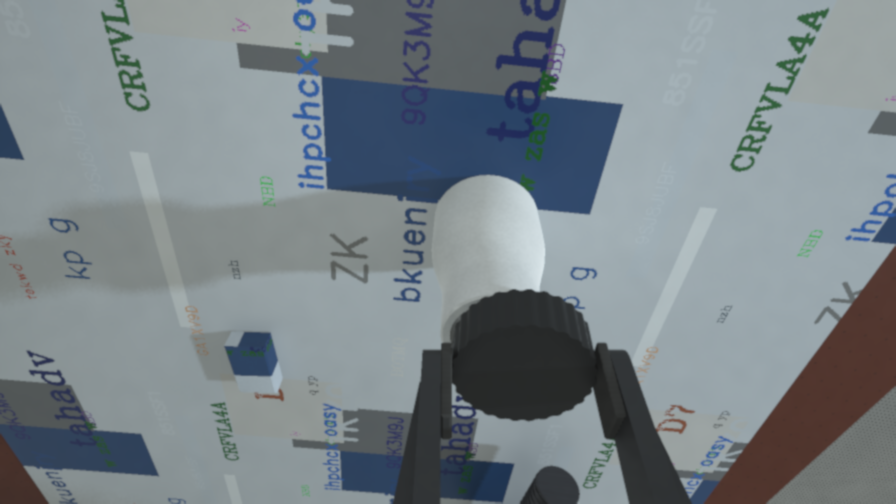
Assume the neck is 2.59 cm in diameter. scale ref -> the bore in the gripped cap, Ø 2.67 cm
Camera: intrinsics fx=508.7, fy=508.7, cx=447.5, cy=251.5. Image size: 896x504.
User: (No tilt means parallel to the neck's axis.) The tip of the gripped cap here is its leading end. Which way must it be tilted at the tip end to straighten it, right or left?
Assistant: left
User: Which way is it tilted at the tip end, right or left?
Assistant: right
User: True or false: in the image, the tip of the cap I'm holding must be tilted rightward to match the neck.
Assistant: False
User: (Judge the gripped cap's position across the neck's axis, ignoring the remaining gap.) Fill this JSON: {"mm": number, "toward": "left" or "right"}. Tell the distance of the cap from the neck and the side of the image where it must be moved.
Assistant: {"mm": 7, "toward": "left"}
